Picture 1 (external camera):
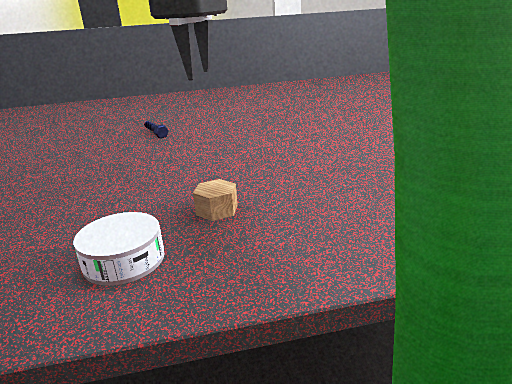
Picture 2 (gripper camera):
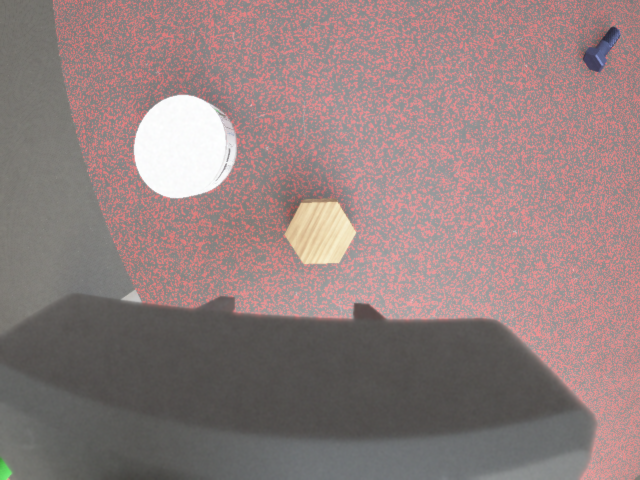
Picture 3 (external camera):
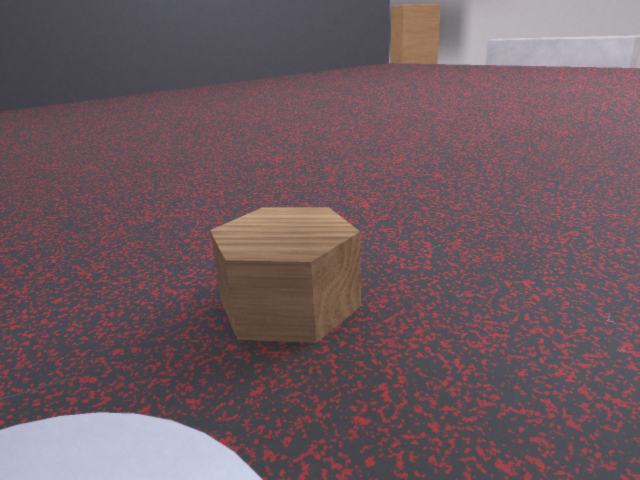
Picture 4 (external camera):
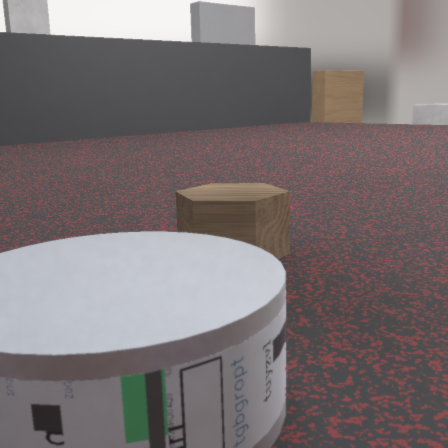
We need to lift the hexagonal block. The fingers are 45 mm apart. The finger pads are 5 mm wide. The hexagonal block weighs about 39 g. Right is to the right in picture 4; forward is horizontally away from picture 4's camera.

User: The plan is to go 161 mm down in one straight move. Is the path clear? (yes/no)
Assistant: no
